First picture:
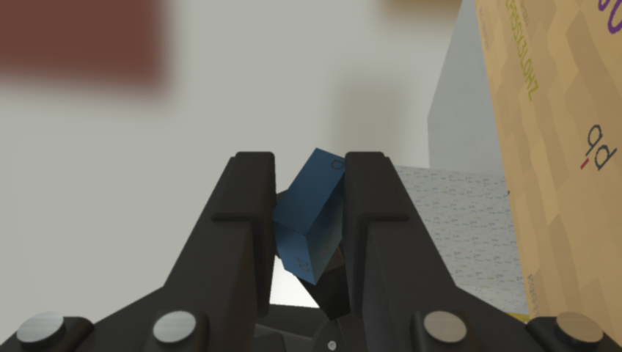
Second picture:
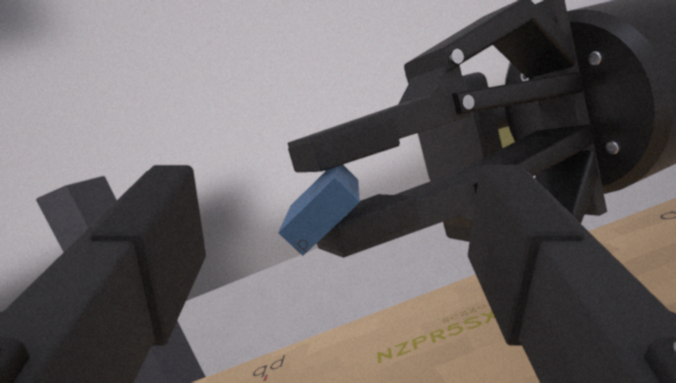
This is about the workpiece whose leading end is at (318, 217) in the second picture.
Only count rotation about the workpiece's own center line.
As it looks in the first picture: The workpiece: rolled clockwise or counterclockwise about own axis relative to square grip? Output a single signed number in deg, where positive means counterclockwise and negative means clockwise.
-29
